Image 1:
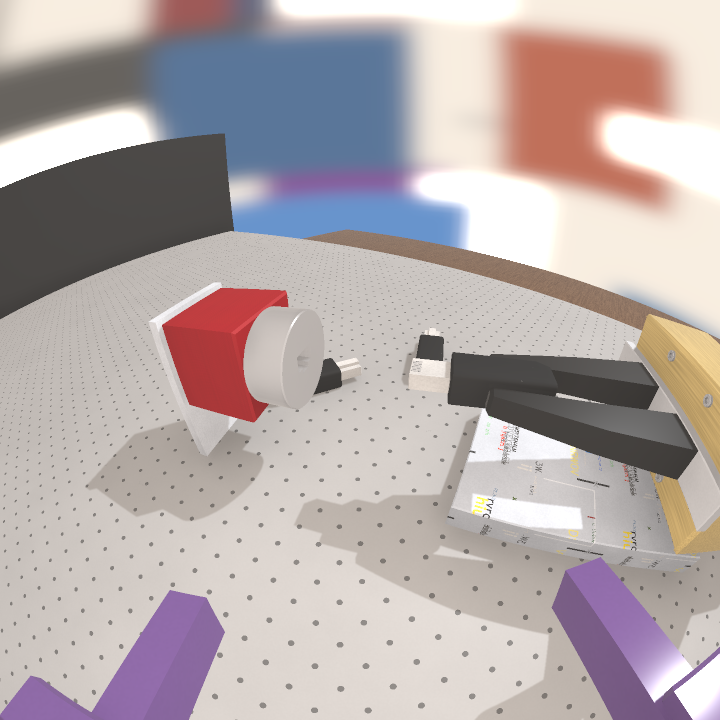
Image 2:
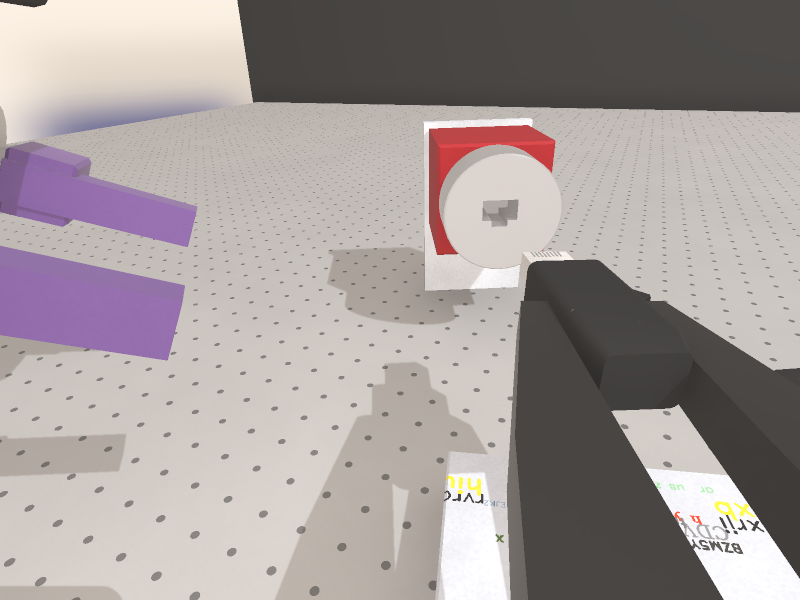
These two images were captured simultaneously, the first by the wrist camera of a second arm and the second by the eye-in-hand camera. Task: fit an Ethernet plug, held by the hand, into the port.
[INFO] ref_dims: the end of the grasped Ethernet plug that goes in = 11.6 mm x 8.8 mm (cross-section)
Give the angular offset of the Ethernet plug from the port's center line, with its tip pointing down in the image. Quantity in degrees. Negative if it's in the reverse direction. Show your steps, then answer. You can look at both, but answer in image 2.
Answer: Tip at [542, 263]
50 mm back along its center line: [630, 366]
If it were straight, that would be at [621, 372]
The difference has a component of 5.6 px up in the image
At about 4.77 px/mm, that's 5.6 / 4.77 = 1.2 mm
Its back end leans asin(1.2 / 50) = 1° that way, so its tip points down in the image
Answer: 1
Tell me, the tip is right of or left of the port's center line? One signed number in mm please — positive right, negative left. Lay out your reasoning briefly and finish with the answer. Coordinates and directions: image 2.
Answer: Tip at [542, 263], port at [500, 210]
Gap along the axis ≈ 42.2 mm
Pushed straight in, it lands at [507, 214]
Its miss has a component of 7.6 px right
Scale that way ≈ 2.9 px/mm
Offset = 7.6 / 2.9 = 2.6 mm
Answer: 2.6
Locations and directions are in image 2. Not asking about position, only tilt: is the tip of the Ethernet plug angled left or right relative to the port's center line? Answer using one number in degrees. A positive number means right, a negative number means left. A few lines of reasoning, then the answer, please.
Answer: Tip at [542, 263]
50 mm back along its center line: [630, 366]
If it were straight, that would be at [621, 372]
The difference has a component of 8.0 px right
At about 5.54 px/mm, that's 8.0 / 5.54 = 1.4 mm
Its back end leans asin(1.4 / 50) = 2° that way, so its tip points left
Answer: -2
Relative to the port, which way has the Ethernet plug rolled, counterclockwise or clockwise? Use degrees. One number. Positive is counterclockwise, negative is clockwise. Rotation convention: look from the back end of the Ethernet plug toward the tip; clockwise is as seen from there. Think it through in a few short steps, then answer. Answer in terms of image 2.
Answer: Across its tip, its midline runs from [520, 263] to [563, 262]
Matched to the port, that would run from [520, 264] to [563, 261]
So it's rolled about 2° clockwise
Answer: -2
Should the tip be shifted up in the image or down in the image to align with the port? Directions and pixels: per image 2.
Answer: up
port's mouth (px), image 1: [304, 357]
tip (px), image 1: [410, 373]
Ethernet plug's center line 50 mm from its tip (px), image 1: [538, 386]
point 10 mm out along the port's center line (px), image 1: [327, 361]
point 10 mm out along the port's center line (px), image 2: [506, 219]
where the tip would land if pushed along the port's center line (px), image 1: [307, 358]
